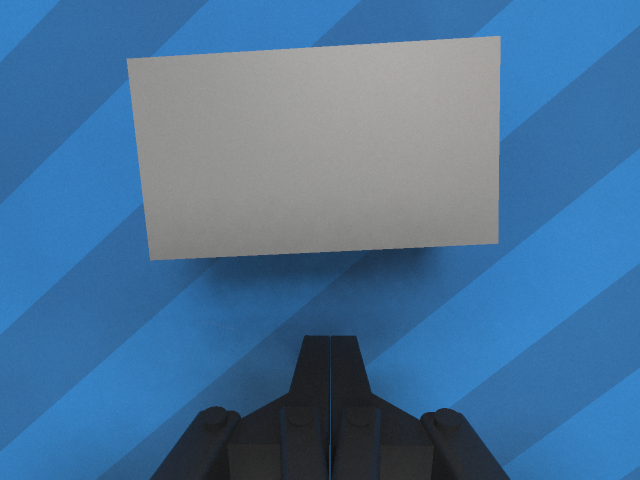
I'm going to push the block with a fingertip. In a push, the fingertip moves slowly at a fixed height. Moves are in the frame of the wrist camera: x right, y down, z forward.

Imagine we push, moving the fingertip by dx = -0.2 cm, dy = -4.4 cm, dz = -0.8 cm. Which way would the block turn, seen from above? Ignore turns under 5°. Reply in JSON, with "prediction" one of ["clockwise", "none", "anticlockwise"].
{"prediction": "none"}
